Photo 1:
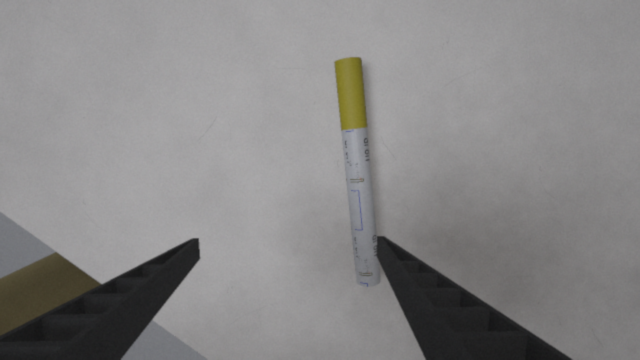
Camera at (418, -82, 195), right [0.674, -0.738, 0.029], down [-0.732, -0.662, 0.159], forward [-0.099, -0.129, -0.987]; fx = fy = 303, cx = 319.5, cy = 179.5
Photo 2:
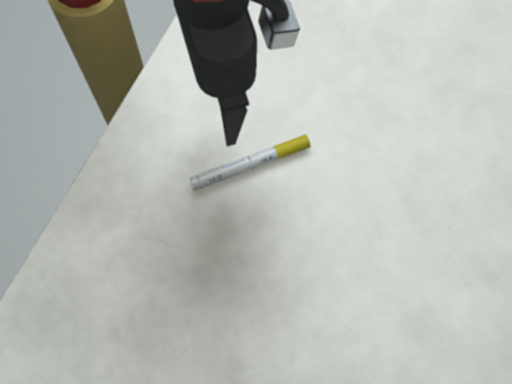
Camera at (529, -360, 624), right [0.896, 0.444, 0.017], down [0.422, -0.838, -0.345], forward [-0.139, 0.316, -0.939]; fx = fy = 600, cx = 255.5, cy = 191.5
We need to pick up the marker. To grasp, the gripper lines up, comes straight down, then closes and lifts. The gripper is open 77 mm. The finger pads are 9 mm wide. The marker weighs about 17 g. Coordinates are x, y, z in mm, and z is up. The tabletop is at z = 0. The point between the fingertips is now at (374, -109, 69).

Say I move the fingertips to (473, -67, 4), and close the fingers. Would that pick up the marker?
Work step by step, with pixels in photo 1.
Open fingertips: (289, 43) and (418, 44)
Their height above the table: 4 mm
Way in: clear.
Between the pads: nothing. They close 5 mm to the side of it.
Answer: No.
